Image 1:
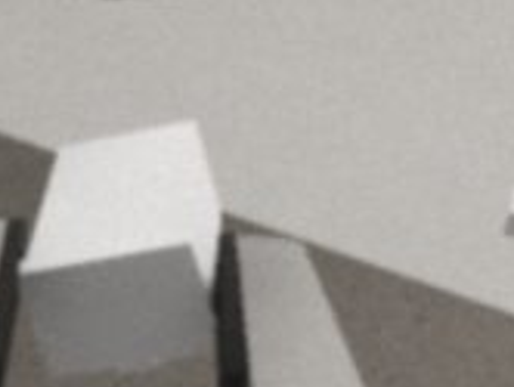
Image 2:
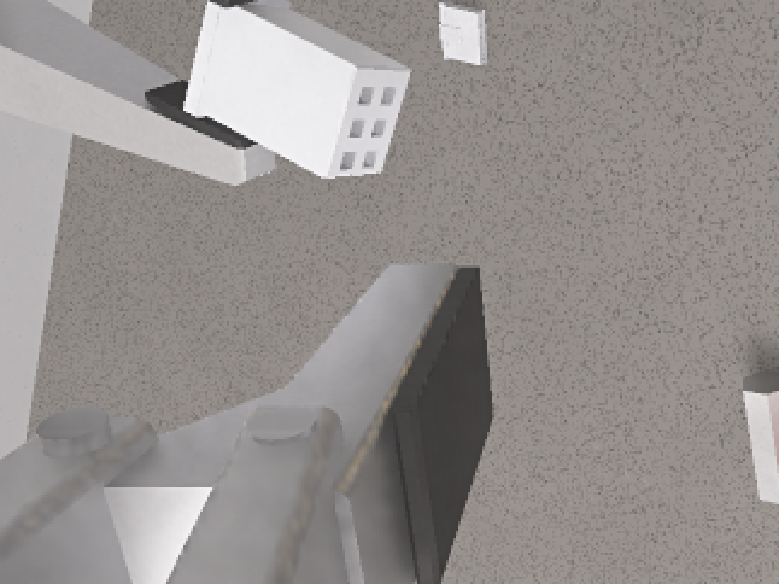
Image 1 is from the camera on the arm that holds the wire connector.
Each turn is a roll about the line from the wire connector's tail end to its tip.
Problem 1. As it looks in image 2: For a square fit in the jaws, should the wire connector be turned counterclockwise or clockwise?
Counterclockwise
